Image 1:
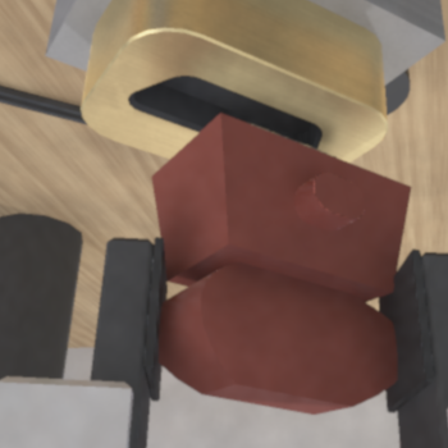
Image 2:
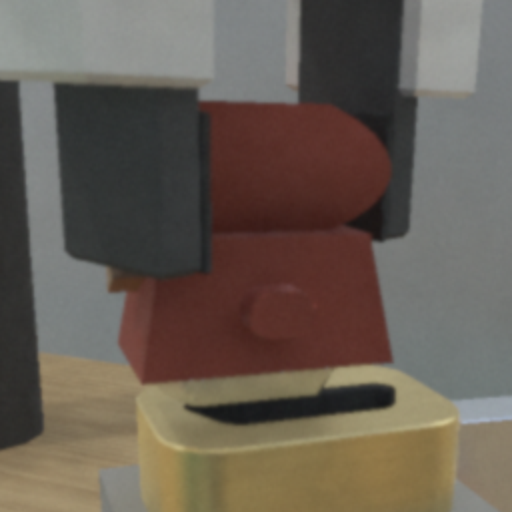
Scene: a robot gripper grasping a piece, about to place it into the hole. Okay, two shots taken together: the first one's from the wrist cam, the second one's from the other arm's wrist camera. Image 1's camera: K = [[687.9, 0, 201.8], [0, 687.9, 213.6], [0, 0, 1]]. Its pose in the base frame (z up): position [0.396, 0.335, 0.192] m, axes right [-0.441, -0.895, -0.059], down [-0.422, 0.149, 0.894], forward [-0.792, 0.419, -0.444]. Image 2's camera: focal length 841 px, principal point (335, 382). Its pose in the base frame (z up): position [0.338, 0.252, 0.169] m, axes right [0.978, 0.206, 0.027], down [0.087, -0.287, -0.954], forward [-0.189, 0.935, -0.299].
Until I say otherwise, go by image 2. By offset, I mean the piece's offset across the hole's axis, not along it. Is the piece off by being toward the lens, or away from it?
Toward the lens, 3.5 mm.

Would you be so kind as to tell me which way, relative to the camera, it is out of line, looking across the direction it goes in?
Toward the camera
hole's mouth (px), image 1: (236, 121)
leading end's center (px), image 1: (280, 148)
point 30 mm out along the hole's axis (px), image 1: (229, 287)
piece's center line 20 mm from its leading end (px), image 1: (279, 255)
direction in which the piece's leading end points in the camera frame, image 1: [0.06, -0.89, 0.44]
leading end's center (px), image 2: (252, 393)
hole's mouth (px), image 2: (301, 403)
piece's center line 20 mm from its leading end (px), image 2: (251, 264)
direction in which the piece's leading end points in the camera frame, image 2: [-0.03, 0.95, 0.30]
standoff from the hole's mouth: 2.9 mm
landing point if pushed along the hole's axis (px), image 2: (252, 410)
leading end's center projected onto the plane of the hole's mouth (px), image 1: (280, 134)

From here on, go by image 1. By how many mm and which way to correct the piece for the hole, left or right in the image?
7.6 mm left

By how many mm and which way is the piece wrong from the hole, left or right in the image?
7.6 mm right

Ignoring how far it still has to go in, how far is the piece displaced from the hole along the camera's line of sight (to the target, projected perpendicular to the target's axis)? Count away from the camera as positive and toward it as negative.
+3.9 mm
